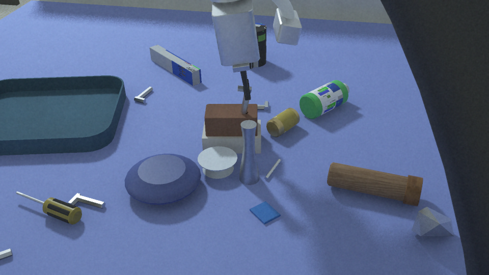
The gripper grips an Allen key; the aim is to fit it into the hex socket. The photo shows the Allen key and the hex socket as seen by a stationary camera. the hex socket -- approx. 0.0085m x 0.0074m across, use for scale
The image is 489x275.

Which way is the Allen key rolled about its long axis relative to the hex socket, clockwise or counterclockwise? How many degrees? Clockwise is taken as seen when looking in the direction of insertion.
Hard to tell from this view: somewhere between 24° clockwise and 46° counterclockwise. A closer look or another angle would help.
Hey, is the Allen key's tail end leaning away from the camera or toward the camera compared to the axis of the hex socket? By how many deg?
Hard to tell from this view: somewhere between 31° toward and 1° toward. A closer look or another angle would help.
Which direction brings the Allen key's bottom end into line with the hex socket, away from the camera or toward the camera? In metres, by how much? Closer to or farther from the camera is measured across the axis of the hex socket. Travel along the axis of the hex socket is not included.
Hard to tell from this view: probably between 0.0040 m toward and 0.0070 m away. A closer look or another angle would help.
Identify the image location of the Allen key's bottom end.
(243, 112)
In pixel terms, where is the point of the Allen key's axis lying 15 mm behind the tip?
(245, 103)
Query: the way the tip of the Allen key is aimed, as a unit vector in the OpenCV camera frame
[-0.15, 0.75, 0.65]
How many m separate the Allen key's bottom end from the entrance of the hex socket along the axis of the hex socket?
0.0008 m
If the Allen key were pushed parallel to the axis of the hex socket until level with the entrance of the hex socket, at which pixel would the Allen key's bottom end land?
(243, 113)
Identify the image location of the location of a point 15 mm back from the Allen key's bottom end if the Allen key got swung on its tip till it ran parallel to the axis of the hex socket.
(243, 102)
